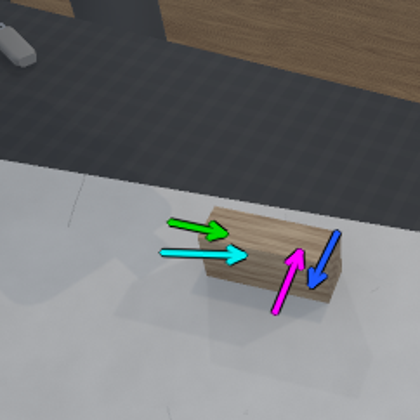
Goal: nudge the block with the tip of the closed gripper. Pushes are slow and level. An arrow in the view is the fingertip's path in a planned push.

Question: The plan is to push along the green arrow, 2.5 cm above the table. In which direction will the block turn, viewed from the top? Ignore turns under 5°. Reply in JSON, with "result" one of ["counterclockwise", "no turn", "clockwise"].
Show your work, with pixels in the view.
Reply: The push goes from (170, 222) to (224, 233).
In the view, it goes mostly right.
The center of mass is at (271, 254). Projected to the push's height, it's at (270, 243).
The push's line passes through the center of mass.
Pushing right, through the center of mass, slides it with almost no turn.
Answer: {"result": "no turn"}
